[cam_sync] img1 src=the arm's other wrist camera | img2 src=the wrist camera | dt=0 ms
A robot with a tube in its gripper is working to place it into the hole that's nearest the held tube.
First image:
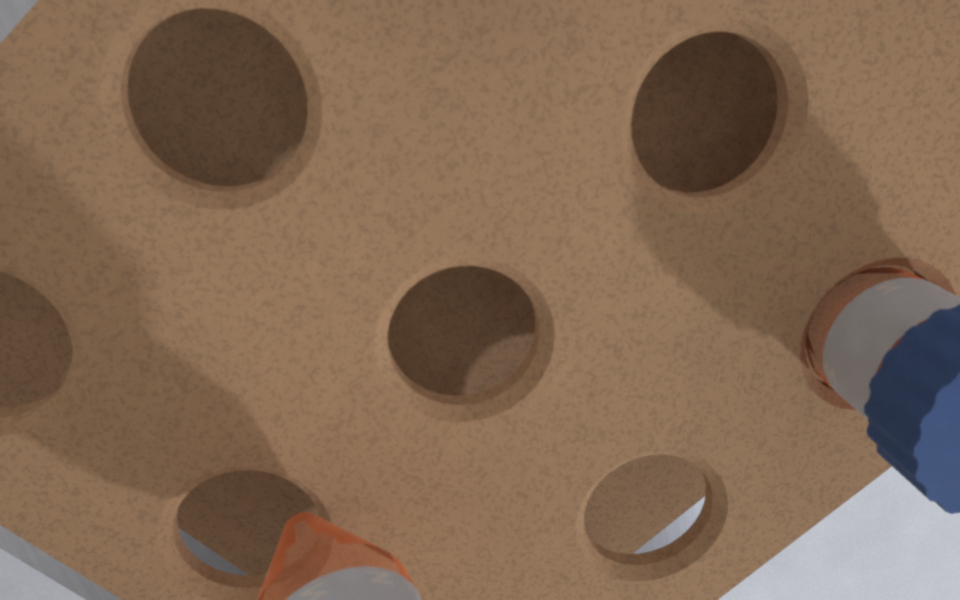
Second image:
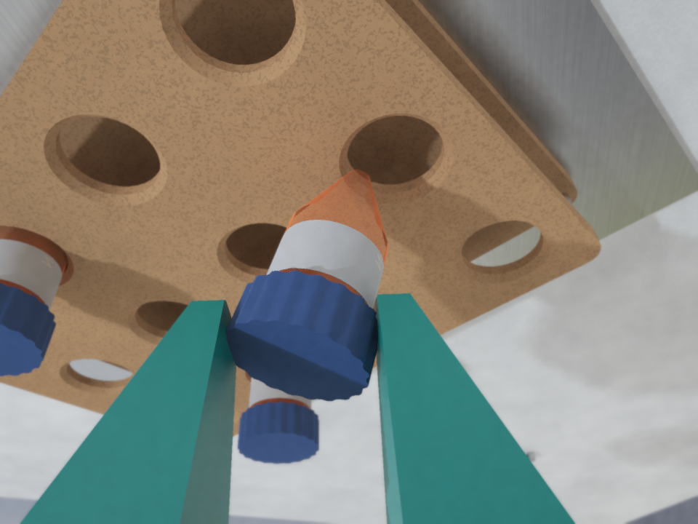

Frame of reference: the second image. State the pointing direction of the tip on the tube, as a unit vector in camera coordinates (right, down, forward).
[0.24, -0.76, 0.61]

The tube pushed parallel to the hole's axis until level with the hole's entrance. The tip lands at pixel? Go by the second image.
(358, 172)

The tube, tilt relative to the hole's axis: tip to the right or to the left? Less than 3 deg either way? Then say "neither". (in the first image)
left

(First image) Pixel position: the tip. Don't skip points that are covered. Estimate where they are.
(301, 527)

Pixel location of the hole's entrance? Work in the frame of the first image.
(246, 538)

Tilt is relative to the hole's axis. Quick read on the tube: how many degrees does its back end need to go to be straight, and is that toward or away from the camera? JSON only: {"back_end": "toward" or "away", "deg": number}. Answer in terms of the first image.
{"back_end": "away", "deg": 4}

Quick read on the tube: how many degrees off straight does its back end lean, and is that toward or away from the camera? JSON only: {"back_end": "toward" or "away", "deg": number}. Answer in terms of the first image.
{"back_end": "toward", "deg": 4}

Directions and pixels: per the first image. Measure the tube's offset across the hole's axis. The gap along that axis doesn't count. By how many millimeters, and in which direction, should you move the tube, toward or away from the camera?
4.9 mm away from the camera

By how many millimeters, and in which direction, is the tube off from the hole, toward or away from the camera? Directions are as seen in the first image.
4.9 mm toward the camera

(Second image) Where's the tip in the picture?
(358, 178)

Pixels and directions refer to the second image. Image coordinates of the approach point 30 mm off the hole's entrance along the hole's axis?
(409, 254)

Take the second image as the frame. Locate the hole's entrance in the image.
(396, 161)

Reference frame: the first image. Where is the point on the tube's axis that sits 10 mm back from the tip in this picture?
(315, 566)

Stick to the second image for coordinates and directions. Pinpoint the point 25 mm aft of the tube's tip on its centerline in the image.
(332, 254)

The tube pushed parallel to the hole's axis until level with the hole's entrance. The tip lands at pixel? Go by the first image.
(302, 519)

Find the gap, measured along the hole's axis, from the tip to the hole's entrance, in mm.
2.1
